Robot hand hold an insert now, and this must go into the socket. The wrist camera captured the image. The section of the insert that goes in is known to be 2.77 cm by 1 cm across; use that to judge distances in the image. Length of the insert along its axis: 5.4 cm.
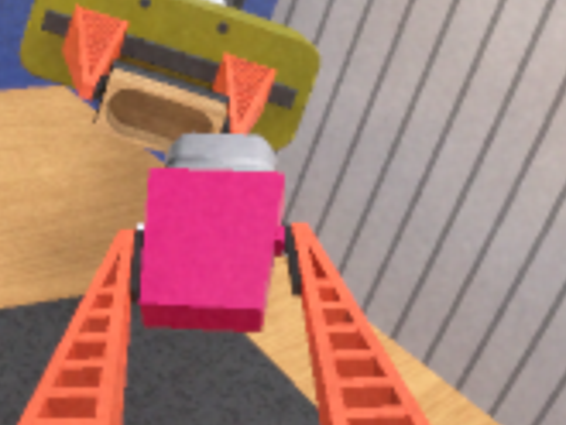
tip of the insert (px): (222, 145)
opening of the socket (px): (159, 121)
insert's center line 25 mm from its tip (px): (213, 219)
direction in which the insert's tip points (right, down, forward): [0.09, -0.77, 0.63]
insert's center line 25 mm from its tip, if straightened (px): (226, 170)
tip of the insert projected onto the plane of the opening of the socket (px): (219, 125)
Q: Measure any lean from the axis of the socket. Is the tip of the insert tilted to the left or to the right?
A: The tip is tilted to the right.
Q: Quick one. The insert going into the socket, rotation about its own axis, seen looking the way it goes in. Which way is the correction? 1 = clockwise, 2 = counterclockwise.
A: 1
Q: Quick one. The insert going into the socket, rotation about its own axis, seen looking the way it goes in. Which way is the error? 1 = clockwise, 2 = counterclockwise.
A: 2
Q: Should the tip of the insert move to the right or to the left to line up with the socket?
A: left
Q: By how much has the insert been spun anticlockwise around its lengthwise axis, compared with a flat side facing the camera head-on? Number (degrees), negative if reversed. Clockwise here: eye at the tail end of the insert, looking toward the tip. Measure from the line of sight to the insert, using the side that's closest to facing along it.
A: 7
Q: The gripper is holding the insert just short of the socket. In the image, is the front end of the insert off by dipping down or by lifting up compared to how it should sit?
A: up
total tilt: 32 degrees
